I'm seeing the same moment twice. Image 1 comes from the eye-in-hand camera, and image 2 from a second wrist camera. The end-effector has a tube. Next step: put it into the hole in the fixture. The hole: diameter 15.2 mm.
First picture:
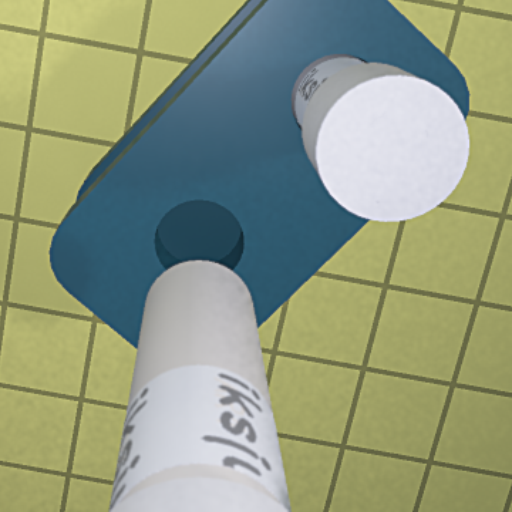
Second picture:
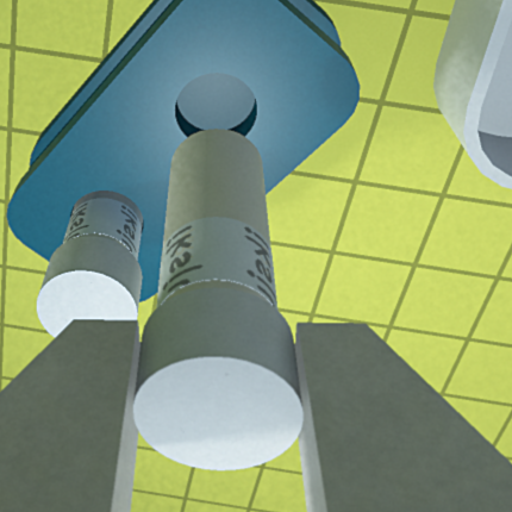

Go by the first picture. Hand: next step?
Swing the tube's tail end 2 degrees away from the camera, pivoting on its tip. Then push it straight in.
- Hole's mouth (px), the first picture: (199, 242)
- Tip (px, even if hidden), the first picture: (199, 308)
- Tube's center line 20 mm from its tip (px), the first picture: (199, 405)
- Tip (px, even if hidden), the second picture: (216, 165)
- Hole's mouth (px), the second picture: (215, 111)
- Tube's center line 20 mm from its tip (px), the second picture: (216, 241)
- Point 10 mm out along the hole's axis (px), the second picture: (216, 135)
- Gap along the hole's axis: 21 mm
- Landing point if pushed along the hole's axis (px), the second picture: (215, 111)
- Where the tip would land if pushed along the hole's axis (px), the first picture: (199, 242)

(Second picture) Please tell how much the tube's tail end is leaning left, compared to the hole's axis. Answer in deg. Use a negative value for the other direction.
0
